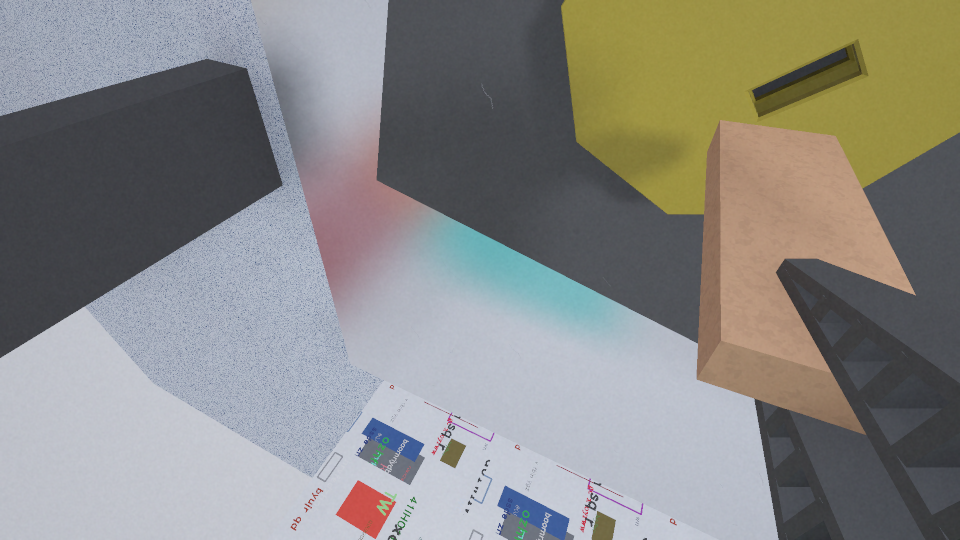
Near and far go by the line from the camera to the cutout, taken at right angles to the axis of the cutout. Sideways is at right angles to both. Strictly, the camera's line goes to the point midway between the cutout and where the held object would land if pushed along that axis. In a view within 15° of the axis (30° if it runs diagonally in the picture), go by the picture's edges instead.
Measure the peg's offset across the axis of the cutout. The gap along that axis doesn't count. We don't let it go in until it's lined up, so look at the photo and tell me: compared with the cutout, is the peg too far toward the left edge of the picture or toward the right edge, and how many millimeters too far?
Toward the left edge, 11.3 mm

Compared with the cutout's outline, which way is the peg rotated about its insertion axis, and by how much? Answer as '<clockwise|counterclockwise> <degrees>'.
clockwise 38
